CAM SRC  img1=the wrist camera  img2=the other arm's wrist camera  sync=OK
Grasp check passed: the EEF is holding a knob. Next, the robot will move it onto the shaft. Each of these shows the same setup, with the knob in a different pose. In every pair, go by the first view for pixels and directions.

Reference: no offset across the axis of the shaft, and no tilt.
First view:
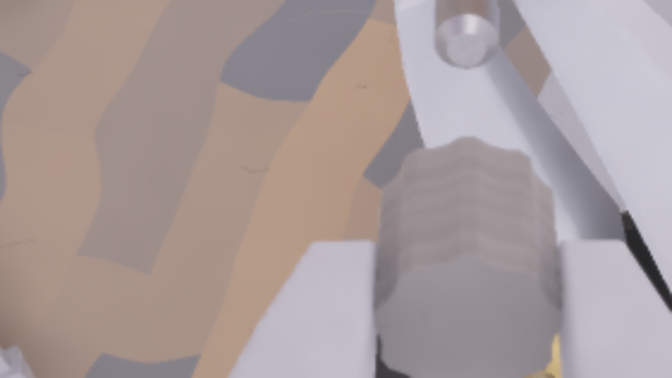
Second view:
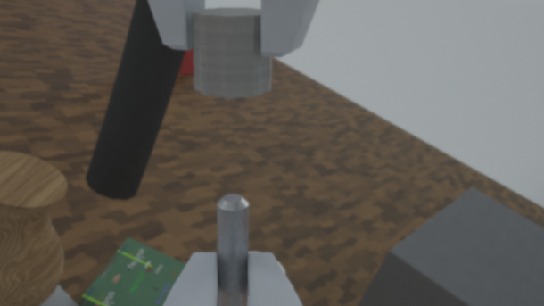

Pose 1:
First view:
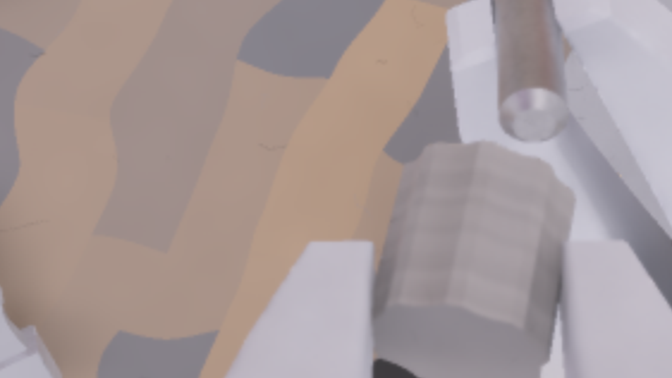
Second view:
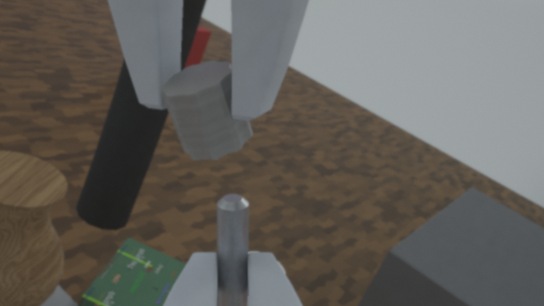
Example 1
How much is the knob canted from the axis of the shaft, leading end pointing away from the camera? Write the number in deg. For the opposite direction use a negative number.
-16
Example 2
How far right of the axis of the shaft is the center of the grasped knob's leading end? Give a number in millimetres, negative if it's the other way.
-5
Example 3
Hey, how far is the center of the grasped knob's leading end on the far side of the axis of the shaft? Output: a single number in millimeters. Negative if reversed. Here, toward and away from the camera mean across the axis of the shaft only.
-3
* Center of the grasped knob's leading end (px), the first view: [488, 187]
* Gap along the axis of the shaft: 13 mm

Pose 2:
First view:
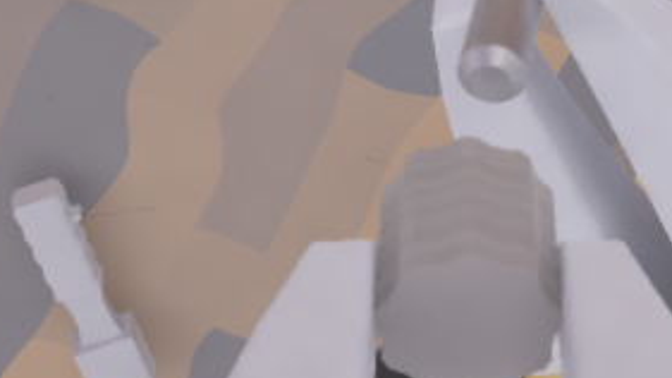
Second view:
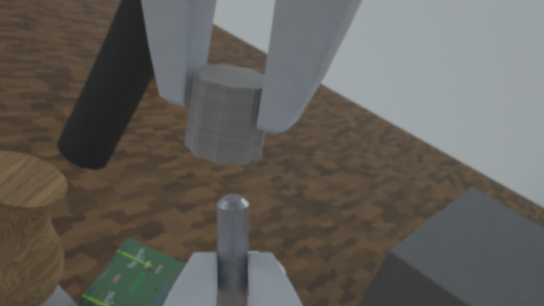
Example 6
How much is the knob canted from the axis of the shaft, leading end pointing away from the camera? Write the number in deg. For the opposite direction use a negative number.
2
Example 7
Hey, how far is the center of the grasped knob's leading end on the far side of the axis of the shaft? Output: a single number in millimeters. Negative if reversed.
5
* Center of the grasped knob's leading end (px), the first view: [467, 203]
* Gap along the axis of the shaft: 14 mm

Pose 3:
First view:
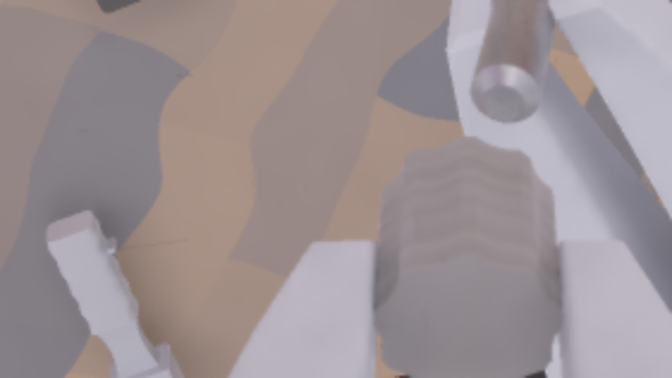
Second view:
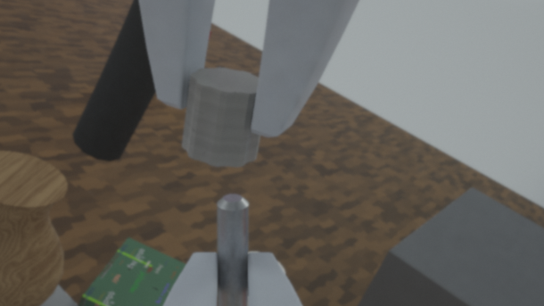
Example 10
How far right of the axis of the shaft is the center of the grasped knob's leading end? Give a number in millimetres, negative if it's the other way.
-1
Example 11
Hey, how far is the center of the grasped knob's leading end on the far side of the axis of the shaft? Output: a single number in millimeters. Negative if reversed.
4
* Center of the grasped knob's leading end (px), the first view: [467, 203]
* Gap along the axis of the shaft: 13 mm
